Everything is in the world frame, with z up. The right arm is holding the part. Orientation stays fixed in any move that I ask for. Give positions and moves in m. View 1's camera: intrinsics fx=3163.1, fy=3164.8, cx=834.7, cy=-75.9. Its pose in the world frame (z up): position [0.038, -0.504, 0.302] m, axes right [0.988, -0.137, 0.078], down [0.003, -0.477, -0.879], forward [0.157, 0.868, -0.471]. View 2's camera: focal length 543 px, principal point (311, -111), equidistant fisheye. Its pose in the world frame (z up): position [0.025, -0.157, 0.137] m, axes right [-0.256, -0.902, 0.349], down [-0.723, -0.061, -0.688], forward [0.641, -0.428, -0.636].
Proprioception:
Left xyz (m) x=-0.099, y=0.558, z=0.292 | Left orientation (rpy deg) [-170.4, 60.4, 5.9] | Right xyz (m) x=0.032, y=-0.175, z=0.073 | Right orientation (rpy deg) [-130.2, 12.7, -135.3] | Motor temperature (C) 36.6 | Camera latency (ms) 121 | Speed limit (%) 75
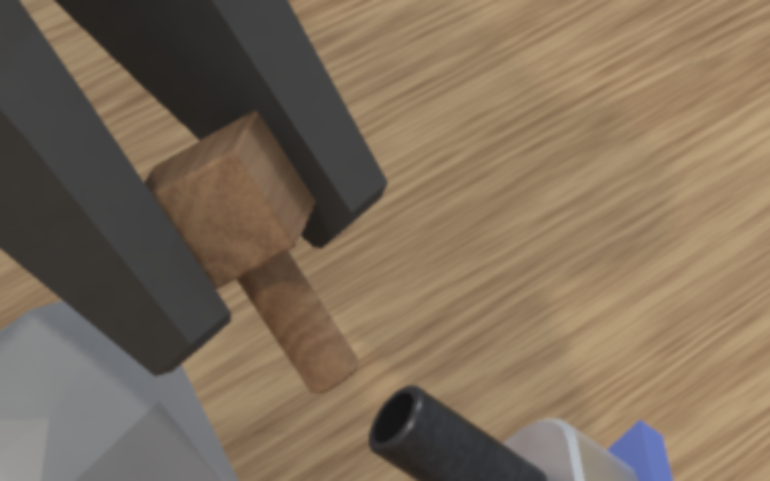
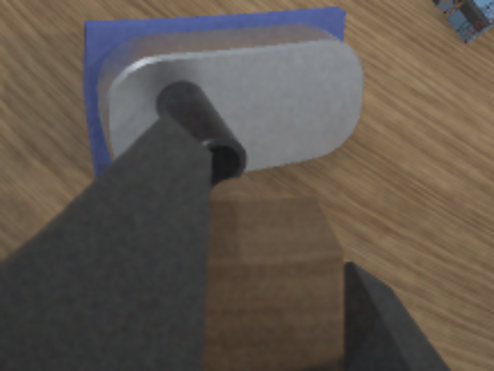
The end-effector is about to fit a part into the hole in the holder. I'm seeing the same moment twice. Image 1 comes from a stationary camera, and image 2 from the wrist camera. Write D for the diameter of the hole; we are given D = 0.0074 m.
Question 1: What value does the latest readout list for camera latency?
121 ms

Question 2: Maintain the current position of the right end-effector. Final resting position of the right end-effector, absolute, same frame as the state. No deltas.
x=0.032, y=-0.175, z=0.073
